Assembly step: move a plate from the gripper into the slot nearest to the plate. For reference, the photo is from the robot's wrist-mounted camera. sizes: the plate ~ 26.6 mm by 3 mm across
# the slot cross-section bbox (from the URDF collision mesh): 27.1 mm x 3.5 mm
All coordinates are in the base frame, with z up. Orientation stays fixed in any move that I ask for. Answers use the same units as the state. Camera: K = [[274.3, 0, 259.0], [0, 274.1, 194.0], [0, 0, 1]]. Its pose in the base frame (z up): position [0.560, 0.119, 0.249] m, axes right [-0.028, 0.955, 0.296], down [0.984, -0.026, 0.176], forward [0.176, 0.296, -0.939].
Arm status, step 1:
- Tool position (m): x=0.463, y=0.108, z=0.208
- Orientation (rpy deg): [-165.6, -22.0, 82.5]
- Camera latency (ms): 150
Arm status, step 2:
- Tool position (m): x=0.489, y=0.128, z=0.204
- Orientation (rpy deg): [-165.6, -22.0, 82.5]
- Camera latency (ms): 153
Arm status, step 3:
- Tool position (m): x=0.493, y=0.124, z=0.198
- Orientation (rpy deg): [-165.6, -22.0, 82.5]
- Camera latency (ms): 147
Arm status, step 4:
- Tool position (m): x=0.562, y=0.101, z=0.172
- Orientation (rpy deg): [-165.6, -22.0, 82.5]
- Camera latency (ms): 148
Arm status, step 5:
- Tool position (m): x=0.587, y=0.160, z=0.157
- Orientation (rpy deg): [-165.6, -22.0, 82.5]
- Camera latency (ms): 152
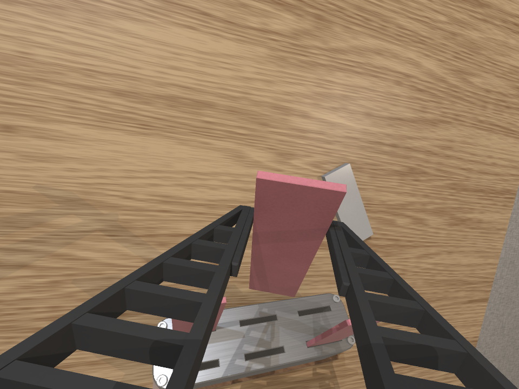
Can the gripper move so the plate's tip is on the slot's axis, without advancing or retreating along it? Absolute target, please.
x=0.590, y=0.162, z=0.161
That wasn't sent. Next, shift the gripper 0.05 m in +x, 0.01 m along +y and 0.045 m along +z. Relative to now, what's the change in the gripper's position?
x=0.050, y=0.010, z=0.045
